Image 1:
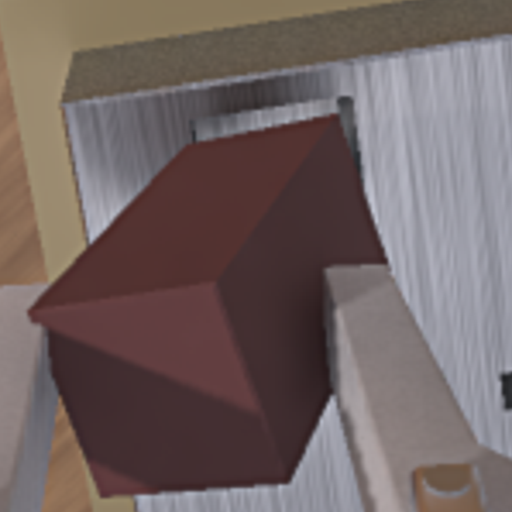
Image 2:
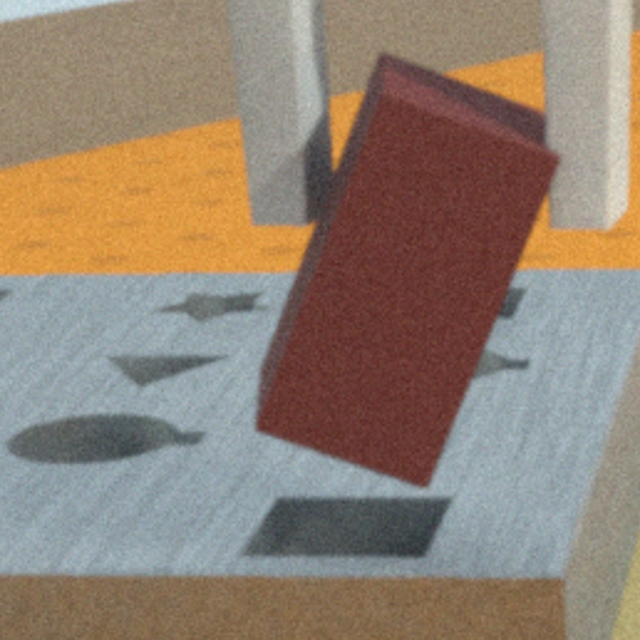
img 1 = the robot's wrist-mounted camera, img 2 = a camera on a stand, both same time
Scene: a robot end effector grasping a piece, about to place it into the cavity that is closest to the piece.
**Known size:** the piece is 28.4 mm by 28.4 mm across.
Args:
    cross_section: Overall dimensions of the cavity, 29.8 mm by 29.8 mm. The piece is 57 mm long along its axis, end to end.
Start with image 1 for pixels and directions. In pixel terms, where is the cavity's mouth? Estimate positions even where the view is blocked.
(282, 184)

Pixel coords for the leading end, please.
(287, 204)

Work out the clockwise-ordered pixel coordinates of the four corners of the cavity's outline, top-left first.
(189, 120), (352, 95), (372, 247), (213, 271)

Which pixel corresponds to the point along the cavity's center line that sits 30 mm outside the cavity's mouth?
(300, 254)

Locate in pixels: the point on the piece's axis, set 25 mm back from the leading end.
(237, 277)

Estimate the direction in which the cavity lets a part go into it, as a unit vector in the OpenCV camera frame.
[-0.04, -0.21, 0.98]

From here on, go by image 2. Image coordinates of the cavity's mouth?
(348, 526)

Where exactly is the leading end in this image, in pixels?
(340, 430)

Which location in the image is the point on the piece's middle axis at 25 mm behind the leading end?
(396, 288)

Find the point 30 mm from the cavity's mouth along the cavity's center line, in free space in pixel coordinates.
(338, 347)

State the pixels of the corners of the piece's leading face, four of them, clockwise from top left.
(261, 374), (419, 429), (423, 489), (256, 431)

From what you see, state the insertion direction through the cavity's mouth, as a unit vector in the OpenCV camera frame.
[0.04, 0.95, 0.30]

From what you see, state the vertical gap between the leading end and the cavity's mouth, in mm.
17

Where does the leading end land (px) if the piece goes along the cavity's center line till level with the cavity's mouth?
(347, 532)

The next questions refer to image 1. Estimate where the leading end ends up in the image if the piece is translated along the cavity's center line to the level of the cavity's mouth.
(278, 168)

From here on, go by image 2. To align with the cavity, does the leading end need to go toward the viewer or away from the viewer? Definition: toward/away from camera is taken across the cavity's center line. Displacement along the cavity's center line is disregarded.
Away

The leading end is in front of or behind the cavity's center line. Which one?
In front

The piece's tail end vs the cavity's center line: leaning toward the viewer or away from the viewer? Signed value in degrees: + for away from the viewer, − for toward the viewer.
-4

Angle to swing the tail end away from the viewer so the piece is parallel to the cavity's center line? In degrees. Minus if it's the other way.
4

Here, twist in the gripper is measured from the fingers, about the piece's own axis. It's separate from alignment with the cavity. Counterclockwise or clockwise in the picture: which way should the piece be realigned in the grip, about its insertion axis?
clockwise

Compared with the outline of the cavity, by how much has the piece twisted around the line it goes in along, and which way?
Anticlockwise, 11°.

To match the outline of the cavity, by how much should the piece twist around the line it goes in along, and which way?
Clockwise, 11°.

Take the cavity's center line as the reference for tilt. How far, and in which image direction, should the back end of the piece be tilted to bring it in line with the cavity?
23° to the left

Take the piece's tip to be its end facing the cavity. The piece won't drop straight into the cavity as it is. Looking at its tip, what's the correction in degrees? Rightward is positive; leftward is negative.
+23°
